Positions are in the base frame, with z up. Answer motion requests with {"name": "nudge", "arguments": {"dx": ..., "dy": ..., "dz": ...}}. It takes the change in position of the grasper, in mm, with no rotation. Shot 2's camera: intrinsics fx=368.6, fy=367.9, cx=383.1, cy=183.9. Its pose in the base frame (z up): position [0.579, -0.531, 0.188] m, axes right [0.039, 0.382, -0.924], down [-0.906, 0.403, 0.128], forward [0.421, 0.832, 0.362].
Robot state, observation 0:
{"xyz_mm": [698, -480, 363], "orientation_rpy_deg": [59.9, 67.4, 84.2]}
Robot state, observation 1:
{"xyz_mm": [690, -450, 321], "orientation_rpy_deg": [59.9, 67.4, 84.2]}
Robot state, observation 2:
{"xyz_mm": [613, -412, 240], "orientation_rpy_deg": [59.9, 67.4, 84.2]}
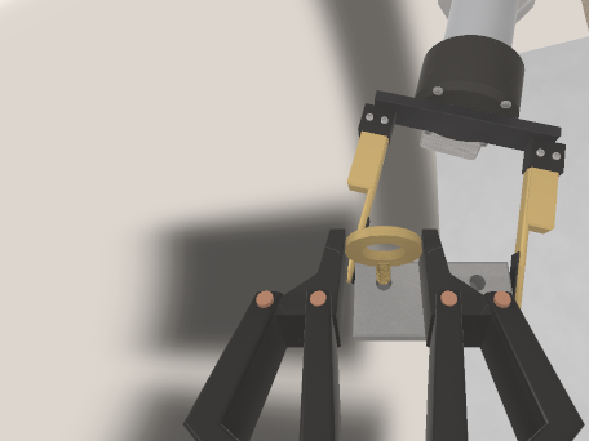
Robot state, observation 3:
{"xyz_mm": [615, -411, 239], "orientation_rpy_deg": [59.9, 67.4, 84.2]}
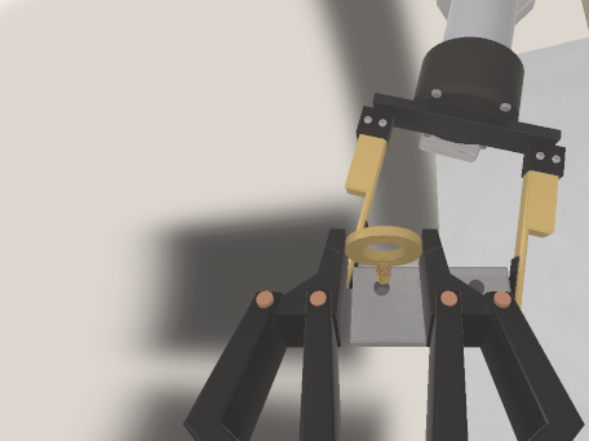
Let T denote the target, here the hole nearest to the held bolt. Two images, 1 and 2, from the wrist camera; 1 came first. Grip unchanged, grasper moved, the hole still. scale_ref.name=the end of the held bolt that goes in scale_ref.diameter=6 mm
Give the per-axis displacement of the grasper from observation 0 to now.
[-83, 69, -124]

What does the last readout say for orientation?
[59.9, 67.4, 84.2]
